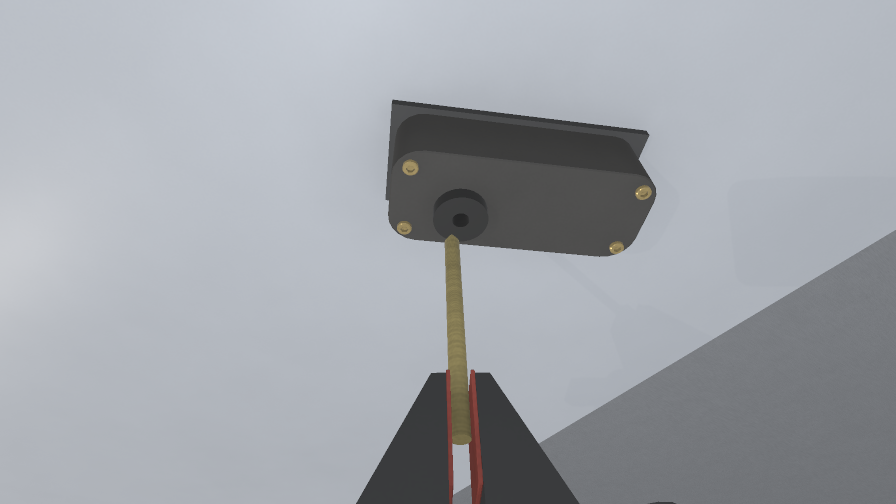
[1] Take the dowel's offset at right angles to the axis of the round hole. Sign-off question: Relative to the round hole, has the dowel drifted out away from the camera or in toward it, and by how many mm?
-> In toward the camera, 1 mm
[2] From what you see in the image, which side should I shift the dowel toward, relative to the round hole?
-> The right
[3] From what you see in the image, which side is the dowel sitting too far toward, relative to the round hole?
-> The left
